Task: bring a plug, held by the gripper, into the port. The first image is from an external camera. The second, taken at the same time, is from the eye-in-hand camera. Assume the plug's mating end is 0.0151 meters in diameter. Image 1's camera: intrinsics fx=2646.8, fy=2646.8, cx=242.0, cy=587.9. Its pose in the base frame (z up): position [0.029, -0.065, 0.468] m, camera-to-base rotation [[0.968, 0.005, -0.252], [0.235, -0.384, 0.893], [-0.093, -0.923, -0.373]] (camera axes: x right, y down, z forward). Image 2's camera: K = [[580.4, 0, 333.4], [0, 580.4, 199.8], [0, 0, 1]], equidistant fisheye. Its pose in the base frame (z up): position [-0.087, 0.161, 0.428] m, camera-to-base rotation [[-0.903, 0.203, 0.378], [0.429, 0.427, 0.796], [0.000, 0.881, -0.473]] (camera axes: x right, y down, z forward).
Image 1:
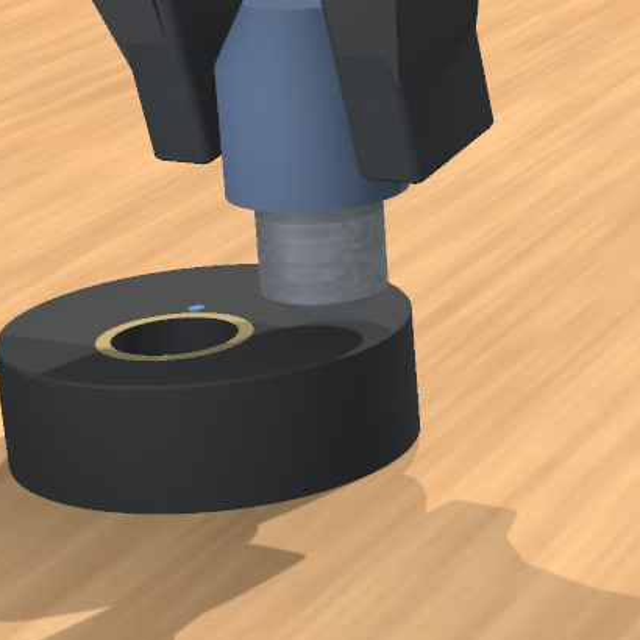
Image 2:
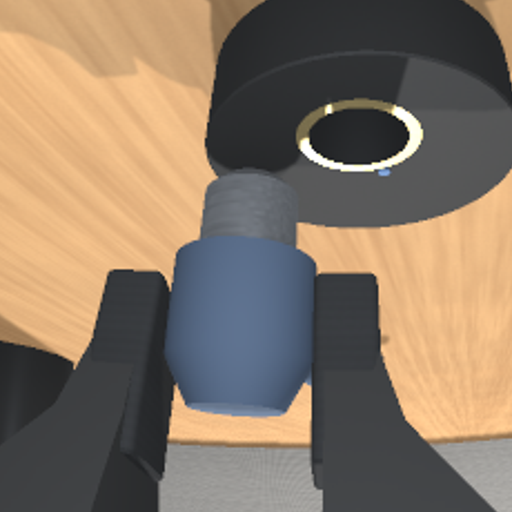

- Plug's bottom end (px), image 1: x=325, y=304
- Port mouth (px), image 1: x=174, y=336
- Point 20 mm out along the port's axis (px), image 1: x=157, y=172
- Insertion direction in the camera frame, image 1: [0.09, 0.92, 0.37]
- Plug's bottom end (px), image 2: x=253, y=185
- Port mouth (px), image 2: x=359, y=138
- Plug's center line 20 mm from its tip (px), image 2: x=242, y=303
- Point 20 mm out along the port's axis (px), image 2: x=362, y=260
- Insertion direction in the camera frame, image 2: [0.00, -0.88, 0.47]
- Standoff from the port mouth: 3.4 mm
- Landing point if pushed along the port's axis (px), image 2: x=254, y=167
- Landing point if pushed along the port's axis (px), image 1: x=327, y=332
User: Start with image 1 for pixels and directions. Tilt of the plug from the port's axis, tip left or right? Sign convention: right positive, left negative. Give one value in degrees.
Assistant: -1
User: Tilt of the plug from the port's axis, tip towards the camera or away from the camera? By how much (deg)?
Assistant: 1° away
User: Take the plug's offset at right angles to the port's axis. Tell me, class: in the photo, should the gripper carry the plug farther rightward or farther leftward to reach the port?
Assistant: It should carry it farther leftward.
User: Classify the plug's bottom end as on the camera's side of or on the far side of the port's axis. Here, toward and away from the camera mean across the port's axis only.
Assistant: Camera's side
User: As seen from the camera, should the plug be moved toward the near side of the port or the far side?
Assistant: far
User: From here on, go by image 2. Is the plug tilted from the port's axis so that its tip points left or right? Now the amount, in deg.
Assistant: 1° right
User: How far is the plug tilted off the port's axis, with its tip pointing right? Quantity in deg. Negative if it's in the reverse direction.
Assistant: 1
